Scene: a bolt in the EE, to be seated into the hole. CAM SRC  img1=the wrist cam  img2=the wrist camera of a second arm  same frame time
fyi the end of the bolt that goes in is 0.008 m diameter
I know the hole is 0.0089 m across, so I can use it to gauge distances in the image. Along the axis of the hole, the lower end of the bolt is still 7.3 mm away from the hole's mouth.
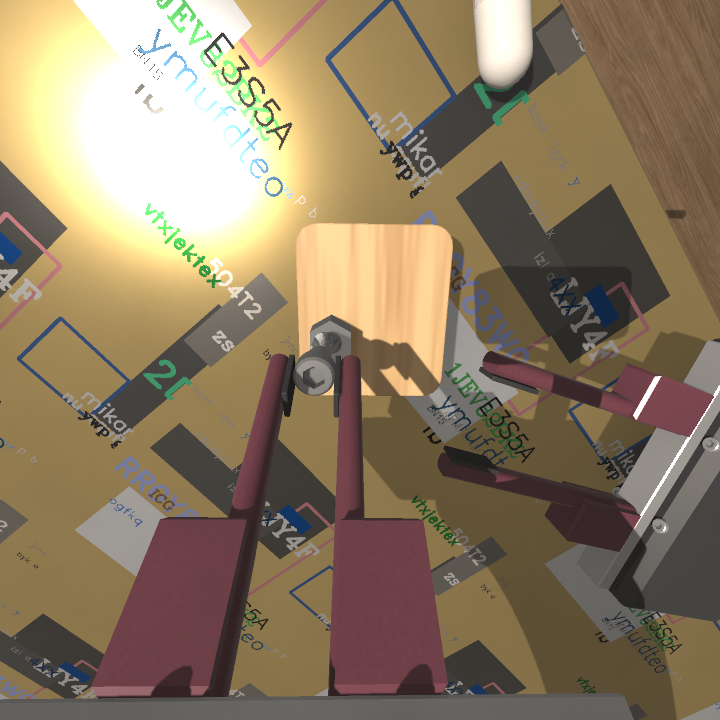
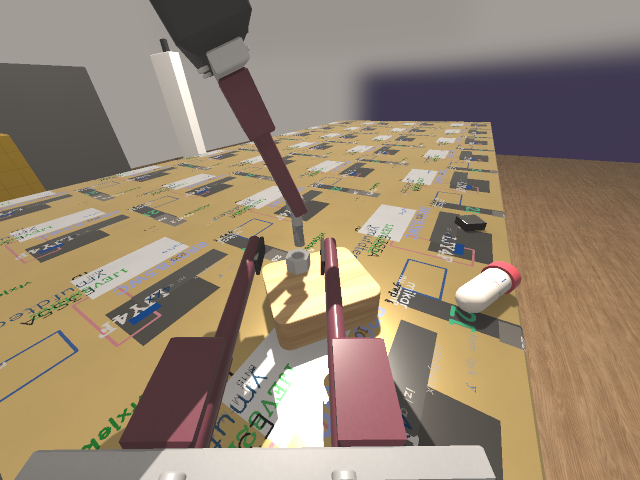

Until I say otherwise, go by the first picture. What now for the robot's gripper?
Shift the bolt 2.7 mm to the right and 2.4 mm away from the viewer. Then push it straight in.
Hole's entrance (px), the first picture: [330, 343]
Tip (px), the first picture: [323, 341]
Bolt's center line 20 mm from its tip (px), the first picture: [319, 358]
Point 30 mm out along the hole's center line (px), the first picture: [325, 369]
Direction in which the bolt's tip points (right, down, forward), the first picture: [-0.01, -0.33, 0.94]
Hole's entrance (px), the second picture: [297, 254]
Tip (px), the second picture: [299, 244]
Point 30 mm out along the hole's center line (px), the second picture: [293, 219]
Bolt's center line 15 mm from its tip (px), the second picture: [297, 226]
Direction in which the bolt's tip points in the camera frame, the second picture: [0.05, 0.85, 0.52]
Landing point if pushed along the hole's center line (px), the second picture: [300, 252]
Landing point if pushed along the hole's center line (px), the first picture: [324, 336]
